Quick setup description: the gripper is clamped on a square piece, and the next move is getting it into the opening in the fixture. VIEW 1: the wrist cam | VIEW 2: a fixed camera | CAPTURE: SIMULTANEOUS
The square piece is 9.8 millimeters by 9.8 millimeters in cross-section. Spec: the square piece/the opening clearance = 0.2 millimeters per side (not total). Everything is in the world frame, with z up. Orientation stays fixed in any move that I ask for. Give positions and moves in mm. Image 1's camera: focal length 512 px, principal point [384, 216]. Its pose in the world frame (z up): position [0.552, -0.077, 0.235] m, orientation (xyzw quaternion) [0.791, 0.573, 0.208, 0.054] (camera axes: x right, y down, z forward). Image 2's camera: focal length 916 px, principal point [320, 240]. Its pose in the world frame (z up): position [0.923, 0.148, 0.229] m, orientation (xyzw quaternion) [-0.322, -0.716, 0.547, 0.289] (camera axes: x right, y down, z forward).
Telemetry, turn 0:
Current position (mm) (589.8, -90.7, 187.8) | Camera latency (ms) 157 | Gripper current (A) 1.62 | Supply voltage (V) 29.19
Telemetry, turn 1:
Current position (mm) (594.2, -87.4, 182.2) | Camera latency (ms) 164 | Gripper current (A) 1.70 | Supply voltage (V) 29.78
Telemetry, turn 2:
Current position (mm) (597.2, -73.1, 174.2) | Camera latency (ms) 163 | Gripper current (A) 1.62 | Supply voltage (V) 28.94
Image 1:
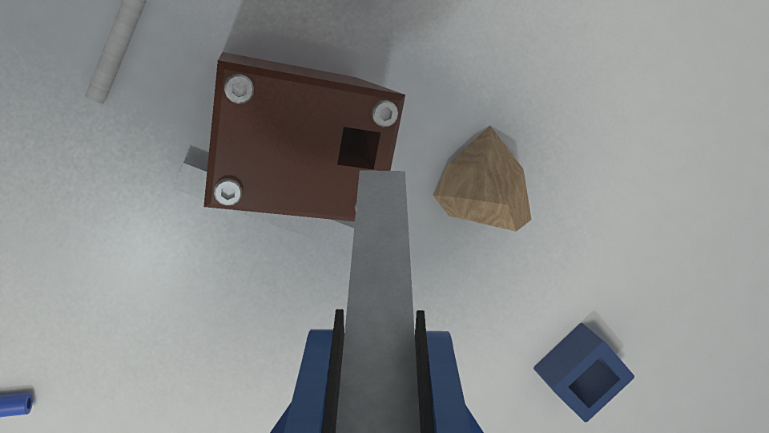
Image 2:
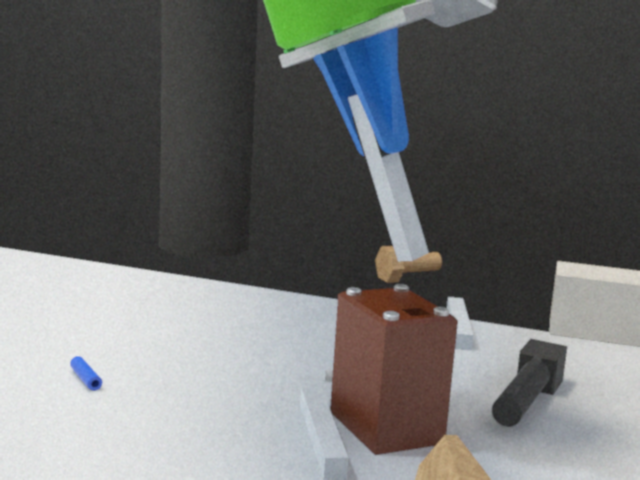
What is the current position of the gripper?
(597.2, -73.1, 174.2)
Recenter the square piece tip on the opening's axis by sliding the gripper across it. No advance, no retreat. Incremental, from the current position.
(-3.7, 1.7, 0.0)
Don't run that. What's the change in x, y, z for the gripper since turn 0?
(7.4, 17.6, -13.6)
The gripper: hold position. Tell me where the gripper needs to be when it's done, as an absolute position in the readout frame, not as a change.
(597.2, -73.1, 174.2)
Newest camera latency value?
163 ms
